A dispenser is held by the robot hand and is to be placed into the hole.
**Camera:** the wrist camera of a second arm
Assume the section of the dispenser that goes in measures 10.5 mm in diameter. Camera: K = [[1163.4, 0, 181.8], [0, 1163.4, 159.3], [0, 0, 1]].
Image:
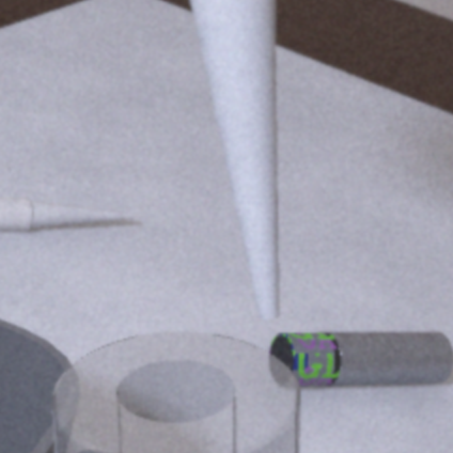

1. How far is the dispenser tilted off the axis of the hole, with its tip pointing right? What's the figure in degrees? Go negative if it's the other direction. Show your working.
Tip at (269, 316)
30 mm back along its center line: (236, 27)
If it were straight, that would be at (271, 34)
The difference has a component of 32.4 px left
At about 10.22 px/mm, that's 32.4 / 10.22 = 3.2 mm
Its rear end leans asin(3.2 / 30) = 6° that way, so its tip points right
Final answer: 6
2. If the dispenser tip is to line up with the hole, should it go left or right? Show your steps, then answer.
Tip at (269, 316), hole at (176, 389)
Gap along the axis ≈ 5.3 mm
Pushed straight in, it lands at (268, 361)
Its miss has a component of 93.1 px right
Scale that way ≈ 9.69 px/mm
Offset = 93.1 / 9.69 = 9.6 mm
Final answer: Left
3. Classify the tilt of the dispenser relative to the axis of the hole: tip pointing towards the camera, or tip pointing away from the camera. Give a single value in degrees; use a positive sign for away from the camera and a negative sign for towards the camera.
-14
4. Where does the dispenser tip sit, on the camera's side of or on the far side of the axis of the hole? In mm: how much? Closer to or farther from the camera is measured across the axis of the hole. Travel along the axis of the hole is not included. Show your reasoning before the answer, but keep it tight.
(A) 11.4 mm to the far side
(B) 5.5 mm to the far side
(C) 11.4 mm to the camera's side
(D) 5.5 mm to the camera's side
Tip at (269, 316), hole at (176, 389)
Gap along the axis ≈ 5.3 mm
Pushed straight in, it lands at (268, 361)
Its miss has a component of 27.9 px away from the camera
Scale that way ≈ 5.05 px/mm
Offset = 27.9 / 5.05 = 5.5 mm
Final answer: B
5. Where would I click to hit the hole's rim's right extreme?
(235, 389)
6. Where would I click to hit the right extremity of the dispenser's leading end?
(279, 315)
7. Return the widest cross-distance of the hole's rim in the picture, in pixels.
118
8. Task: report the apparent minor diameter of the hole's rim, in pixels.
63
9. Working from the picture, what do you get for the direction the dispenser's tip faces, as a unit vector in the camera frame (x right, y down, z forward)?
[0.12, 0.99, 0.10]
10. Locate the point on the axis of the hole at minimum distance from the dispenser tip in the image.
(174, 343)
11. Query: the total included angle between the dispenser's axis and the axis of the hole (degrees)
15
